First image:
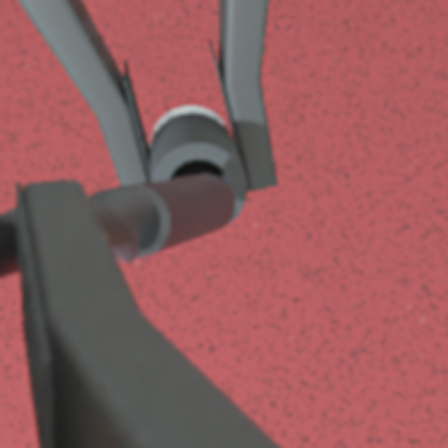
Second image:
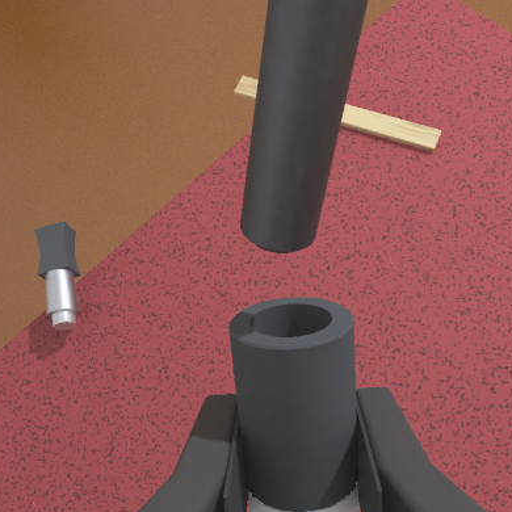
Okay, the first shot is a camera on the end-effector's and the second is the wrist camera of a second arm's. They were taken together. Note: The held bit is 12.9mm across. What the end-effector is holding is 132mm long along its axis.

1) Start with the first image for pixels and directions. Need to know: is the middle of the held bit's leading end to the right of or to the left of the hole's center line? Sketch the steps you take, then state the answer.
Leading end at (207, 203), hole at (199, 188)
Gap along the axis ≈ 16.2 mm
Pushed straight in, it lands at (203, 182)
Its miss has a component of 5.4 px to the right
Scale that way ≈ 4.22 px/mm
Offset = 5.4 / 4.22 = 1.3 mm
Answer: Right

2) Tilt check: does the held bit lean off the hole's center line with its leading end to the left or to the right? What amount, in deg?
Right, 13 deg

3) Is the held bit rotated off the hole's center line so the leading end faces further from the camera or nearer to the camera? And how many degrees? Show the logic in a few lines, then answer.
Leading end at (207, 203)
50 mm back along its center line: (146, 218)
If it were straight, that would be at (225, 286)
The difference has a component of 73.7 px nearer to the camera
At about 5.33 px/mm, that's 73.7 / 5.33 = 13.8 mm
Its back end leans asin(13.8 / 50) = 16° that way, so its leading end points further from the camera
Answer: Further, 16 deg

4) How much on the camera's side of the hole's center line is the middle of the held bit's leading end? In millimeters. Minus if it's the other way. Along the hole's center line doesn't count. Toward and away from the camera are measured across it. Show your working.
The first image: leading end at (207, 203), hole at (199, 188)
The second image: leading end at (276, 235), hole at (290, 319)
Let g be the gap along the axis, d the offset away from the first image's camera, and s the offset to the right in the first image
s ≈ 1.3 mm
In the first image it looks 3.4 mm out along the axis: 0.29 g + 0.96 d - 0.01 s = 3.4
In the second image it looks 14.3 mm out along the axis: 0.92 g + 0.4 d + 0.02 s = 14.3
Solving: g = 16.1 mm, d = -1.3 mm
Answer: 1.3

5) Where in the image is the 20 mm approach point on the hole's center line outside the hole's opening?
(204, 214)

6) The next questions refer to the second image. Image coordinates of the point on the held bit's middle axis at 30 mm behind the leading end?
(308, 53)

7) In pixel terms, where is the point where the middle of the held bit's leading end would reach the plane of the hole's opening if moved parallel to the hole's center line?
(283, 322)

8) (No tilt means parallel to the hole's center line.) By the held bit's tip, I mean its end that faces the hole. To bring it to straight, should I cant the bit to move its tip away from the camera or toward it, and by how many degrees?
Tip toward the camera, 17°

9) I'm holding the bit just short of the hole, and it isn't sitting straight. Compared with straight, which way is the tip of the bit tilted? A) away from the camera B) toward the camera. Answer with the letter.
A
